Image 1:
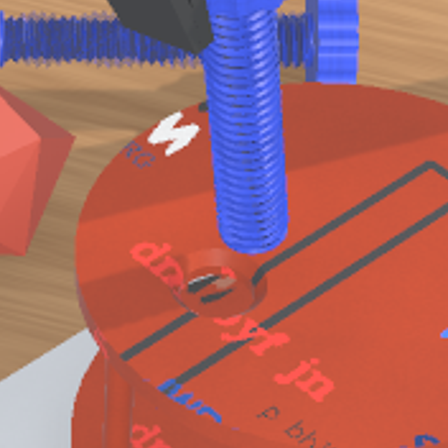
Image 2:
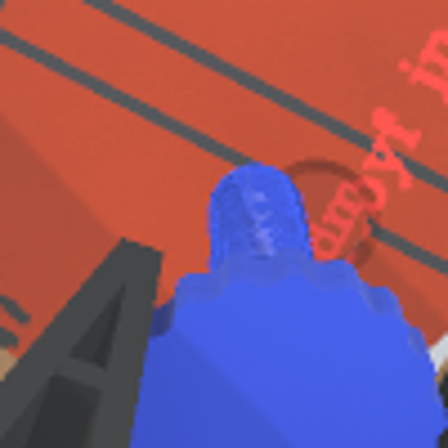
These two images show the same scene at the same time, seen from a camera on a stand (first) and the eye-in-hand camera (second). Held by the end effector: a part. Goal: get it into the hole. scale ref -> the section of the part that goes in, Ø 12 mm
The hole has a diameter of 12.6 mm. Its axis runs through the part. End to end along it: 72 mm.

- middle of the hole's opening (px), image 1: x=218, y=283
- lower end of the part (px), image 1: x=253, y=228
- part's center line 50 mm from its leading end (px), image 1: x=238, y=14
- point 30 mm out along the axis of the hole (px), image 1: x=227, y=146
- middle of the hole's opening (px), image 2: x=317, y=222
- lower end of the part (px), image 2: x=256, y=207
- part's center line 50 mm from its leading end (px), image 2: x=271, y=346
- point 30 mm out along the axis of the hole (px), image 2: x=295, y=279
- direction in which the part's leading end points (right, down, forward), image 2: [-0.09, -0.32, 0.94]
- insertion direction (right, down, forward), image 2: [0.05, -0.26, 0.96]
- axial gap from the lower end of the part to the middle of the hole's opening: 7 mm
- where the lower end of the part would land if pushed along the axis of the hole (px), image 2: x=262, y=195
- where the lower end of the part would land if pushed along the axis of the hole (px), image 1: x=250, y=261

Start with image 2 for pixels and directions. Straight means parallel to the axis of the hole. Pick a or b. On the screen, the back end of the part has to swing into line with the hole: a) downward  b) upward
b

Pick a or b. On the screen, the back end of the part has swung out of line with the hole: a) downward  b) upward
a

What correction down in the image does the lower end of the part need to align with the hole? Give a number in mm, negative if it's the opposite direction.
3

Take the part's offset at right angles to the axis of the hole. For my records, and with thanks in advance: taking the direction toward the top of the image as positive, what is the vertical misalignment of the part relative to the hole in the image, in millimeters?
+3 mm

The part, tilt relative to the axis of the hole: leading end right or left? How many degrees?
left, 8.2°

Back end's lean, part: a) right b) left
a

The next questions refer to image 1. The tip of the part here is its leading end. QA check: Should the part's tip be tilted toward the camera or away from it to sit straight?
The tip should be tilted 7.0° toward the camera.

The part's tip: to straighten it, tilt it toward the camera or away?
Toward, by 7.0°.
